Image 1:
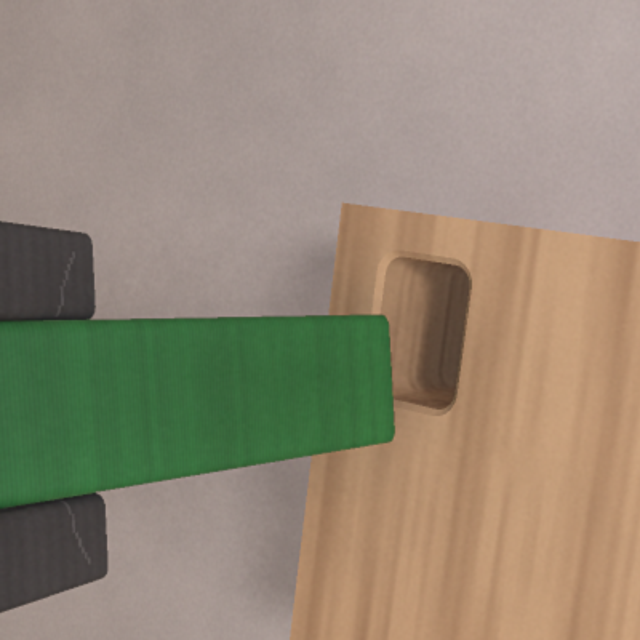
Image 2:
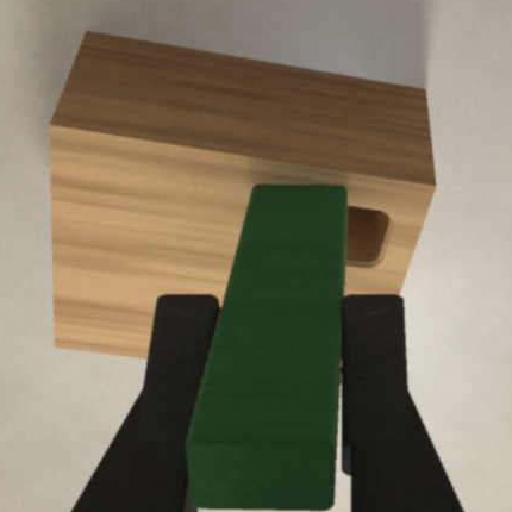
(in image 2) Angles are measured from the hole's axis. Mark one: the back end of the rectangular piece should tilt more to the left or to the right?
right
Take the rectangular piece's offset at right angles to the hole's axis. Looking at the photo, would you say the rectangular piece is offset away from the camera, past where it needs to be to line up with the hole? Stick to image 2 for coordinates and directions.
No
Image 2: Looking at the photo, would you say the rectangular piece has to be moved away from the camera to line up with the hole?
Yes
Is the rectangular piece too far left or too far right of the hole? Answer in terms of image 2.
left
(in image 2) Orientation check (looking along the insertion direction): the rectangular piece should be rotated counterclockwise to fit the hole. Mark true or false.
False
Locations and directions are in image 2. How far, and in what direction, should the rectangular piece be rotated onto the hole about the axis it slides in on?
11 degrees clockwise
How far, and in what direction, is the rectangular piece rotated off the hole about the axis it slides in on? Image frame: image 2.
11 degrees counterclockwise
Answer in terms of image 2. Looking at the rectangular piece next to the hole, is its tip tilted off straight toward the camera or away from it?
Its tip is tilted off away from the camera.
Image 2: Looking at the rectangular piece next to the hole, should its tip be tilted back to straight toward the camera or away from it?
Its tip should be tilted back toward the camera.
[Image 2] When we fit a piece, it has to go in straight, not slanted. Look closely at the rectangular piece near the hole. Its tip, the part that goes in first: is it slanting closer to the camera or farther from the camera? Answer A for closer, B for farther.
B
